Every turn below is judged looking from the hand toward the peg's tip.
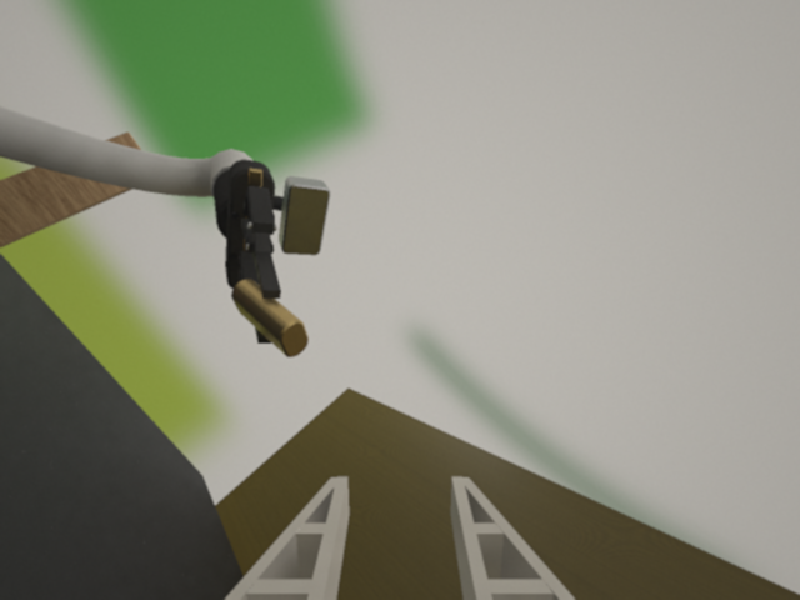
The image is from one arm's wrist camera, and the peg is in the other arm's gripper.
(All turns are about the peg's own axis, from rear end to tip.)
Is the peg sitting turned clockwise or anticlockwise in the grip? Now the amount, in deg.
clockwise, 25 deg
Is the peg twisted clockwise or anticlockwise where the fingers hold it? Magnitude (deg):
clockwise, 25 deg
